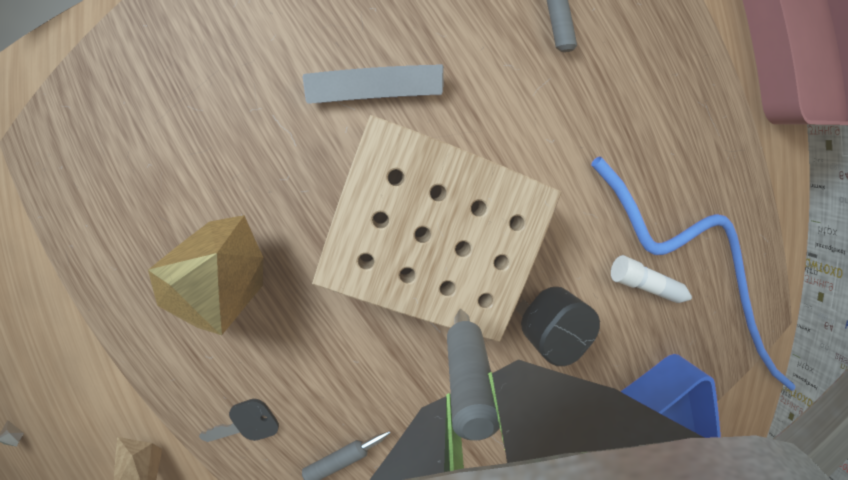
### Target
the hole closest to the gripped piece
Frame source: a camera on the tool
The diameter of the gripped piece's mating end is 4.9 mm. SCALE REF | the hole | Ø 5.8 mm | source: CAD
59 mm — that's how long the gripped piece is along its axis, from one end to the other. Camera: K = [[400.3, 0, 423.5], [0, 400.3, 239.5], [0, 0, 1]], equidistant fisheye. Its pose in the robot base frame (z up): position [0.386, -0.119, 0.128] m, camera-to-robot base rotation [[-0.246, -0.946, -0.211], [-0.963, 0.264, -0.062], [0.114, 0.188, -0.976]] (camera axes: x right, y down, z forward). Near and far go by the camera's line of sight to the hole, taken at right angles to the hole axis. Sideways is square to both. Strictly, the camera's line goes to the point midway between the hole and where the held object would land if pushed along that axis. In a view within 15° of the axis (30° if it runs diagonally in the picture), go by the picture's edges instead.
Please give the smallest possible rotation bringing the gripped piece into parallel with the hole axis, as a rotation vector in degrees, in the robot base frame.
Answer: [8, 2, 0]
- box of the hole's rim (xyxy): [439, 281, 455, 296]
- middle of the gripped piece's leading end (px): [460, 309]
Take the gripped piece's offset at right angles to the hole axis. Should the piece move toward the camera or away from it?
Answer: toward
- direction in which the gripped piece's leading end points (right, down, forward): [0.02, -0.26, 0.97]
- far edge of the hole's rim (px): [451, 295]
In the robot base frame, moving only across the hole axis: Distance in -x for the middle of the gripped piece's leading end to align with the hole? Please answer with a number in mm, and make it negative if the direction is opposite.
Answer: -3.6
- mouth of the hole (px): [447, 288]
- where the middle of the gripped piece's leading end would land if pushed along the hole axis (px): [453, 297]
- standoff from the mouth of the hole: 12.6 mm
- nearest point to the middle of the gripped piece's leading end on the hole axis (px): [454, 300]
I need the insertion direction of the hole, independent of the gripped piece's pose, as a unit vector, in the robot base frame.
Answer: [0.00, 0.00, -1.00]
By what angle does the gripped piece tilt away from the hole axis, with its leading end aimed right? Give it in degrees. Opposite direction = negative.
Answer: 9
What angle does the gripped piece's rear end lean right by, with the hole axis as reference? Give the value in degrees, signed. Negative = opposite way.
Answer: -9
